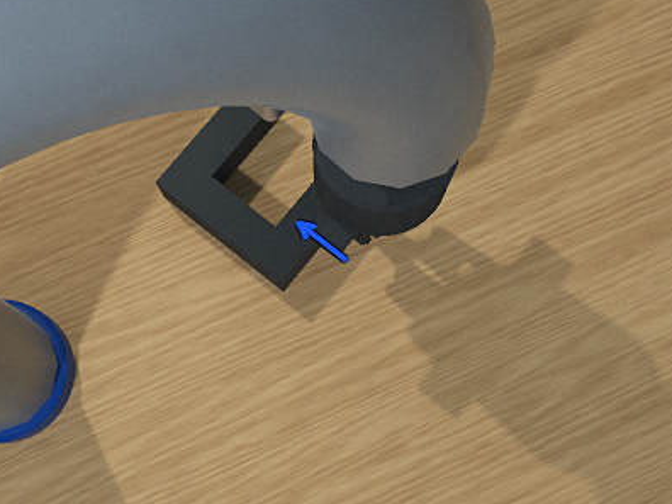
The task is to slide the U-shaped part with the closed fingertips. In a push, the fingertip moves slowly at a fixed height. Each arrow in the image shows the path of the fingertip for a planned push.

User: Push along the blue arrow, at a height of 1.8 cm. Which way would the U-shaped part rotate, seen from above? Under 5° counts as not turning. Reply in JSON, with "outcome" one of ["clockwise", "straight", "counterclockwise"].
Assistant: {"outcome": "straight"}

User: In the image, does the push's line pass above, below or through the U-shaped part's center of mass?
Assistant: Through it

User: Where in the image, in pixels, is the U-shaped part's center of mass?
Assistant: [258, 193]

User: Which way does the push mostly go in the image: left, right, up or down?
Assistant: left

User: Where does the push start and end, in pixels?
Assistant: From [345, 259] to [299, 223]
